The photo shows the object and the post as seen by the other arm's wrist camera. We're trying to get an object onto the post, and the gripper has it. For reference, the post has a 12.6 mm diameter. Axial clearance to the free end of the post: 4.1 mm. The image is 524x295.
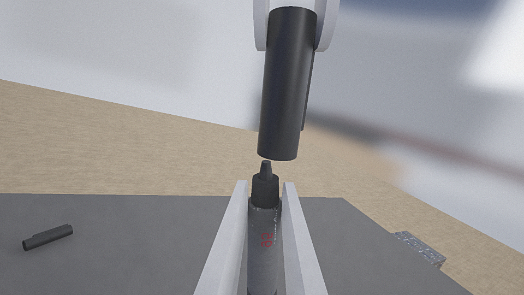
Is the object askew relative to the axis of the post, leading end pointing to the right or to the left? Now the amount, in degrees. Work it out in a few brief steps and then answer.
Leading end at x=276, y=154
30 mm back along its center line: x=286, y=73
If it were straight, that would be at x=280, y=73
The difference has a component of 5.5 px to the right
At about 2.84 px/mm, that's 5.5 / 2.84 = 1.9 mm
Its tail end leans asin(1.9 / 30) = 4° that way, so its leading end points to the left
Answer: 4° left
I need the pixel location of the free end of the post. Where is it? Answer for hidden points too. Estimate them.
x=266, y=161
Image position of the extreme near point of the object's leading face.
x=276, y=161
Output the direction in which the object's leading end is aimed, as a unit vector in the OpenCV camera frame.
[-0.09, 0.96, 0.27]
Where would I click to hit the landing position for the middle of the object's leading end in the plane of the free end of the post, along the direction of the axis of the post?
x=276, y=164
